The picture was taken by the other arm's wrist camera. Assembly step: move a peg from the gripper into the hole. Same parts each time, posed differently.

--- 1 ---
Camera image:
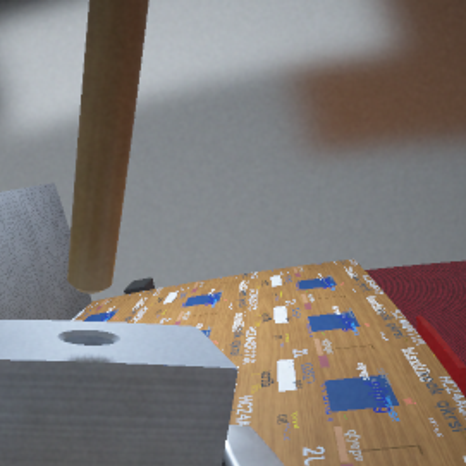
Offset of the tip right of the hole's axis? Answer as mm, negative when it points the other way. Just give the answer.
-0.2
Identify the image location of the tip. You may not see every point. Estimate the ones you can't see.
[89, 285]

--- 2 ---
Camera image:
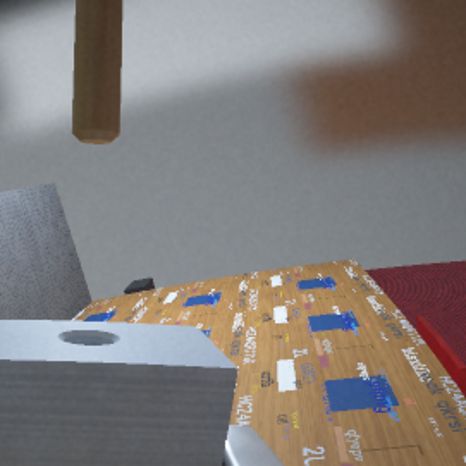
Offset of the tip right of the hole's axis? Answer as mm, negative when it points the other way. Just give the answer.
0.0
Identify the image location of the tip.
[95, 141]

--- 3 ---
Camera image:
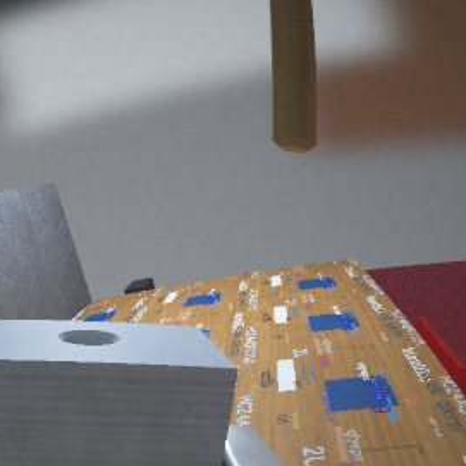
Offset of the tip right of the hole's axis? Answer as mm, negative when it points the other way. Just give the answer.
+26.6
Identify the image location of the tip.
[294, 149]

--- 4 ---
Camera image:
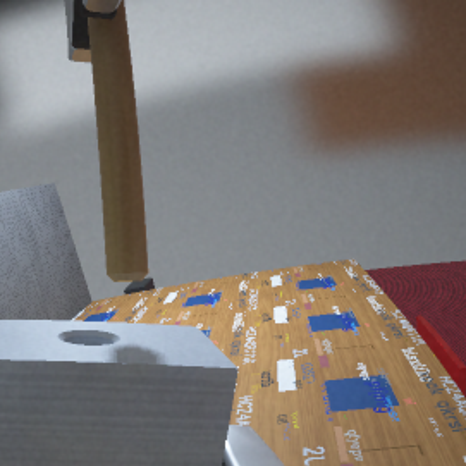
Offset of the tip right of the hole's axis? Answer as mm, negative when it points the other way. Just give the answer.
+5.2
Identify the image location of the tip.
[127, 281]

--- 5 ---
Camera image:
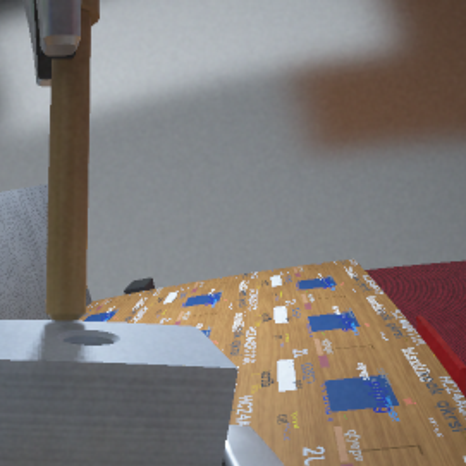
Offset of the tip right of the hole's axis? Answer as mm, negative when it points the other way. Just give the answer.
-3.5
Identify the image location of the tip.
[65, 319]
